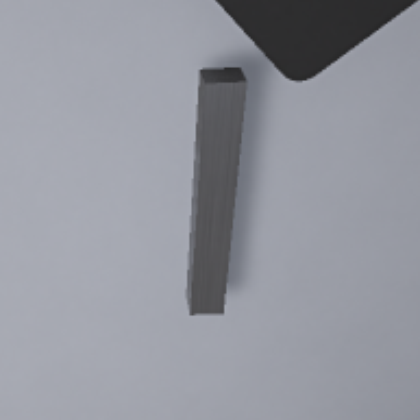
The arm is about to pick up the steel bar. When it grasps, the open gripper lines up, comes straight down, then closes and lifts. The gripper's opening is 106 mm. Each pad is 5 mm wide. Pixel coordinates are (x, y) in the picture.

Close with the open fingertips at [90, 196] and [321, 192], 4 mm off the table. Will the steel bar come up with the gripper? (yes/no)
yes
